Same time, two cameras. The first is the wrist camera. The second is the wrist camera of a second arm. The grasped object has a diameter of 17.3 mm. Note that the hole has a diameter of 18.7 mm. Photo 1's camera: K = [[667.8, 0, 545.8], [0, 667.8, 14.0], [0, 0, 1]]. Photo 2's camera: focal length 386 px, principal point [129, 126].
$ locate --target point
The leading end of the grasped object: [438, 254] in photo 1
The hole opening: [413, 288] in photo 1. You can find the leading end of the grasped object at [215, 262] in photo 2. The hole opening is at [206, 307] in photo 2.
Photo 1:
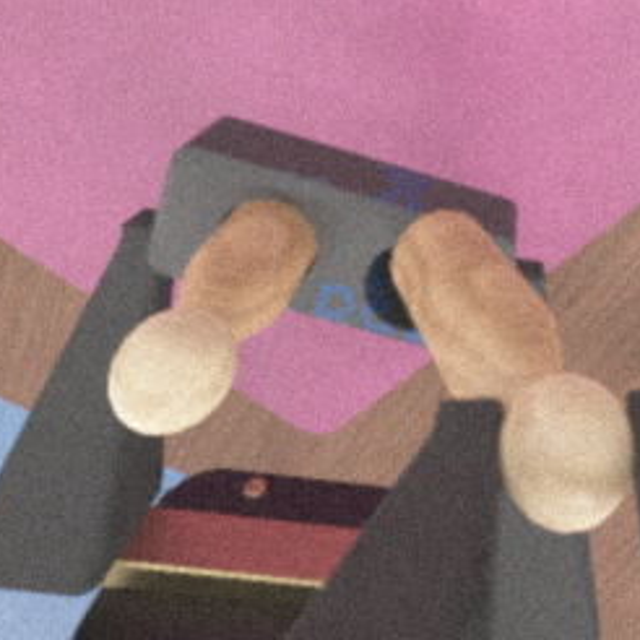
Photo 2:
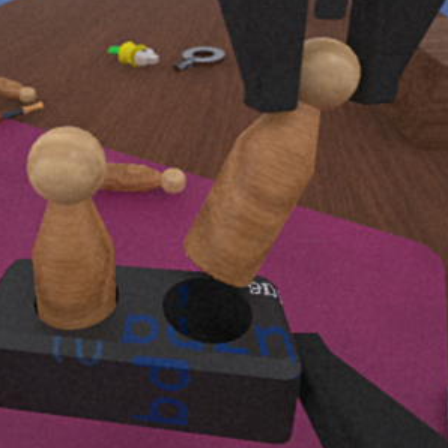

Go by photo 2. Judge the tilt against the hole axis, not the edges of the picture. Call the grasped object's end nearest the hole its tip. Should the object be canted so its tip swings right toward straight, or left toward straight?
Right
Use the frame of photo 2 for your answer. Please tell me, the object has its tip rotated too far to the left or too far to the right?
Too far to the left.
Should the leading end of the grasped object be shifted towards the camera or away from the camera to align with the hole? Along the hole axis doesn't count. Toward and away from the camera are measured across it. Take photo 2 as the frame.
towards
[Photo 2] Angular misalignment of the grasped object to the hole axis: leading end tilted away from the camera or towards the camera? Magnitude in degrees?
12° towards
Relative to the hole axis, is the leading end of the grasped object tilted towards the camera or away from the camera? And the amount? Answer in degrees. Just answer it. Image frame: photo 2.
12° towards
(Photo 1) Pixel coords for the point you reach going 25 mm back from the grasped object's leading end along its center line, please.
[491, 334]
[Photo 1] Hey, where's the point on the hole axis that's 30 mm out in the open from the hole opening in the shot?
[375, 412]
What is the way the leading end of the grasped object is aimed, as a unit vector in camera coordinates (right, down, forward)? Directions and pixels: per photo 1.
[-0.45, -0.15, 0.88]
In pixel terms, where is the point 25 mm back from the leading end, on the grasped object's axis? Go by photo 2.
[266, 169]
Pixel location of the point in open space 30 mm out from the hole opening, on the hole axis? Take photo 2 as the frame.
[212, 178]
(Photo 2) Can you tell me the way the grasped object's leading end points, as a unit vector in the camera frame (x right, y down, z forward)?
[-0.41, 0.89, 0.17]
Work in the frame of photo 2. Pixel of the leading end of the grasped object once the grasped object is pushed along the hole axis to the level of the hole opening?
[215, 276]
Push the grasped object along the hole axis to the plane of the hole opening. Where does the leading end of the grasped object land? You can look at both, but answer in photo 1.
[441, 243]
